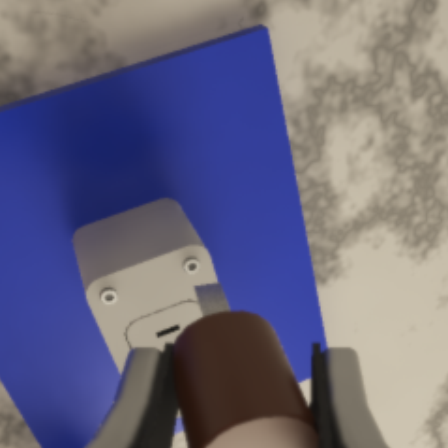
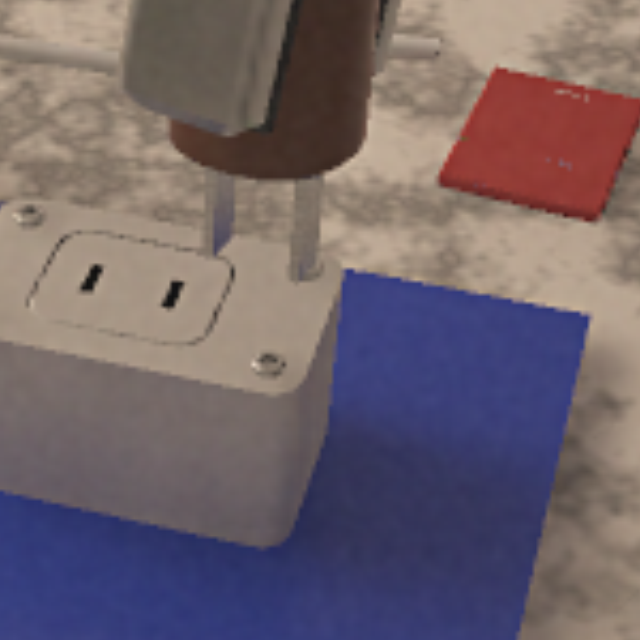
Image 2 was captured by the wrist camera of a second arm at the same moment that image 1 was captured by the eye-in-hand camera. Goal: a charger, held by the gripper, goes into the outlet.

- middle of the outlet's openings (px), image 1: (174, 348)
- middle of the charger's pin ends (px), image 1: (208, 307)
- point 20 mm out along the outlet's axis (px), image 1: (192, 392)
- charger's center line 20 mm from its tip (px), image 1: (225, 359)
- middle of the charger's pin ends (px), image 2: (259, 260)
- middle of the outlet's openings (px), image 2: (132, 286)
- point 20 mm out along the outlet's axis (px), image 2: (130, 172)
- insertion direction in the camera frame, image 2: [-0.01, 0.63, 0.78]
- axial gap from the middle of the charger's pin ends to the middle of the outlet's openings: 17.6 mm
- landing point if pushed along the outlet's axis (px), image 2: (254, 360)
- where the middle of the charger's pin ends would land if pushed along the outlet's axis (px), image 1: (190, 272)

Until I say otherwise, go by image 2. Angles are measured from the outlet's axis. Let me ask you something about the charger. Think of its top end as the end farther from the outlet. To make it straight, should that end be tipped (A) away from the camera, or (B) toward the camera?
B

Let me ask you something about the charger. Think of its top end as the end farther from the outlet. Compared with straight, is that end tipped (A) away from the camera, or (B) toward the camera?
A

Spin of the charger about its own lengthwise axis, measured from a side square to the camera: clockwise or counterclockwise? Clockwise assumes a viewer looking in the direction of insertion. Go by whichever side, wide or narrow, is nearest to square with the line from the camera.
clockwise

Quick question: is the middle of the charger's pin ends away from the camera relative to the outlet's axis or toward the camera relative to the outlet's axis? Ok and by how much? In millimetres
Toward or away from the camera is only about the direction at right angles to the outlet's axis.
toward, 16.2 mm

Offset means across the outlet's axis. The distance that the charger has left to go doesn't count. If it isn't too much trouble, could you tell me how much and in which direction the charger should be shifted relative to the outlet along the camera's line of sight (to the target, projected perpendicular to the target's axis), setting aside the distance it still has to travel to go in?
16.2 mm away from the camera

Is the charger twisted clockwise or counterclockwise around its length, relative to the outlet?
clockwise

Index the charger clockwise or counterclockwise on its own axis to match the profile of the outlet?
counterclockwise
